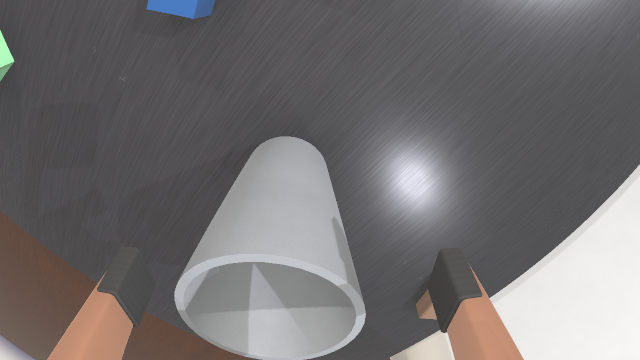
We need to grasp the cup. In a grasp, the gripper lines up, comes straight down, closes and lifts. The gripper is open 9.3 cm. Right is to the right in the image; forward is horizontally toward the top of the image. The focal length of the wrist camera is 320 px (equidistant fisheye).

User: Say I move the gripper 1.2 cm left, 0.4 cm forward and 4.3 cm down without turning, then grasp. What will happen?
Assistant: A finger catches its edge, and pushes it aside.
